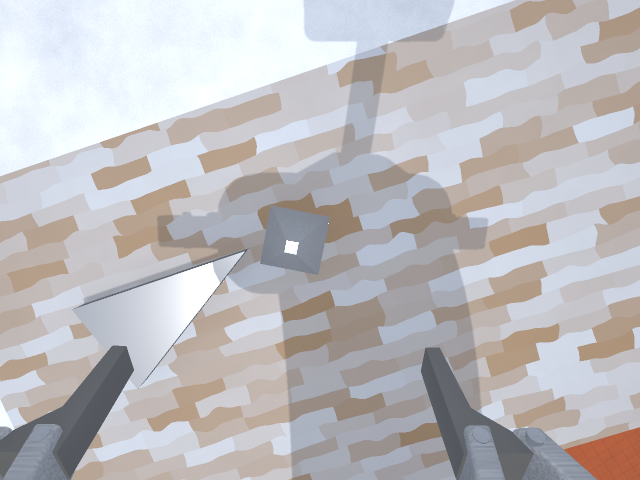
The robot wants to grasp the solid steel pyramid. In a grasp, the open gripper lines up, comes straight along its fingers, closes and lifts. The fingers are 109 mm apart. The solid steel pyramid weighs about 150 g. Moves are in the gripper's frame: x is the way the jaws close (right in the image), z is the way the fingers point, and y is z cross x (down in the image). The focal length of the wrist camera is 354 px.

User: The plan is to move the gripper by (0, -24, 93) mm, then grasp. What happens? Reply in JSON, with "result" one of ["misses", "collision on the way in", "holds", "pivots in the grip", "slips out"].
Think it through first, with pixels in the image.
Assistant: Open fingertips: (197, 204) and (386, 205)
Their height above the table: 31 mm
Way in: clear.
Between the pads: nothing. They close 12 mm to the side of it.
Answer: {"result": "misses"}
